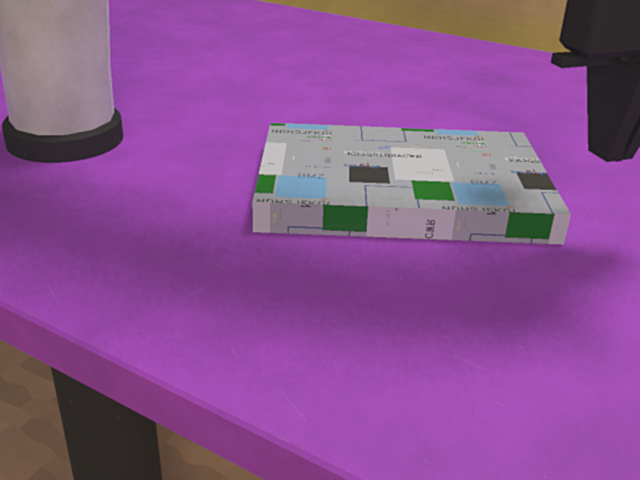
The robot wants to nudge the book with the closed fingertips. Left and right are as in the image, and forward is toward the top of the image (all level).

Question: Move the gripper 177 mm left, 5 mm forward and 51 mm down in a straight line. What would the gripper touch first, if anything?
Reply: The book
